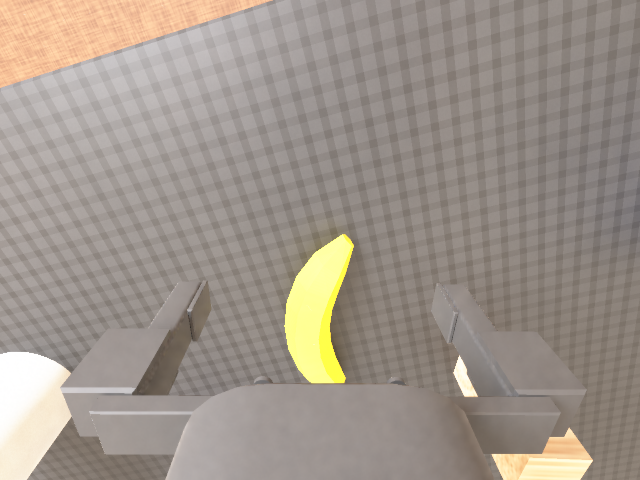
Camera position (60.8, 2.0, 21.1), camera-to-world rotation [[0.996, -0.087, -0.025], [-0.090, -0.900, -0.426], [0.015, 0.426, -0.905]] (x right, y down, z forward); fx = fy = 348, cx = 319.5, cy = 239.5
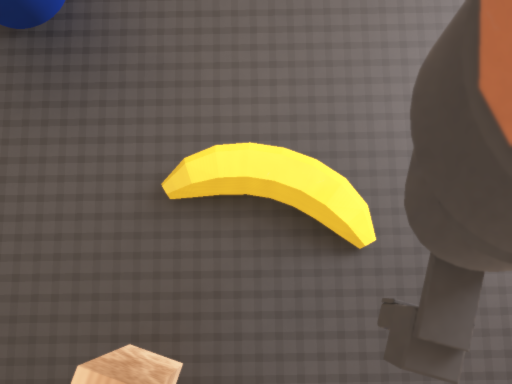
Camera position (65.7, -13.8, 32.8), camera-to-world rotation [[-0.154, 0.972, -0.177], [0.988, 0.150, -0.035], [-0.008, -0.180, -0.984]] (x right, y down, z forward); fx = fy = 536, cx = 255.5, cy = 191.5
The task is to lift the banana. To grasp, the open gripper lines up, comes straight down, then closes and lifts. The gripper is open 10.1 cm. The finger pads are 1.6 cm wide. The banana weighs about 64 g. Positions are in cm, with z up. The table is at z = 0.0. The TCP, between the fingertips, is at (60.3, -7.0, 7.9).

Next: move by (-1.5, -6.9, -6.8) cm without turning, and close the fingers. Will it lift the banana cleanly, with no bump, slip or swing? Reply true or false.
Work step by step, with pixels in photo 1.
Open fingertips: (237, 323) and (378, 324)
Their height above the table: 1.1 cm
Way in: clear.
The fingers overlap it by 1.7 cm from their tips.
Width at the pads: 3.2 cm
Once gripped, the pads press on it head-on.
Weight: about 64 g
Center of mass: (315, 325), 0.6 cm horizontally from the middle of where it's gripped
The pads can hold that.
Answer: true

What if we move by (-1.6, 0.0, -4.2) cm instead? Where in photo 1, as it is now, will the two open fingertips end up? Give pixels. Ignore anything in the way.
(201, 254) and (381, 256)

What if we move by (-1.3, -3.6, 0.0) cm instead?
(199, 357) and (402, 358)
